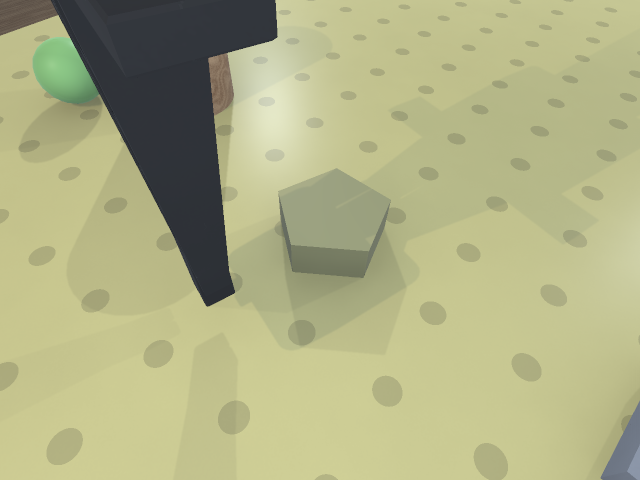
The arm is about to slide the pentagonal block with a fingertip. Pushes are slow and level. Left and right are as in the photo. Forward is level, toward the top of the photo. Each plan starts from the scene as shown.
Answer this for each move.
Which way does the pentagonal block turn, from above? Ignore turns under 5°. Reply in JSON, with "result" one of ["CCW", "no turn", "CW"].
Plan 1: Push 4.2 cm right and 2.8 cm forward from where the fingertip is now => {"result": "CCW"}
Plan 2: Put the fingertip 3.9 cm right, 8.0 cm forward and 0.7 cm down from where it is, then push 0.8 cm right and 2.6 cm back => {"result": "no turn"}
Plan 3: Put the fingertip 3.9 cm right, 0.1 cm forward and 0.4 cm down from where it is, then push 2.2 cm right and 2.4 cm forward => {"result": "CCW"}
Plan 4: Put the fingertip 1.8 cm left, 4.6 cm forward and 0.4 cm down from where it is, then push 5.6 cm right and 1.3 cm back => {"result": "CCW"}
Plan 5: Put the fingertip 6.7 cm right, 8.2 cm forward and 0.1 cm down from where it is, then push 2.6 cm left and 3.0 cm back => {"result": "CCW"}
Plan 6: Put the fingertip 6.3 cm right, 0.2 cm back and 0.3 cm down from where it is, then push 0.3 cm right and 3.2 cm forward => {"result": "CCW"}
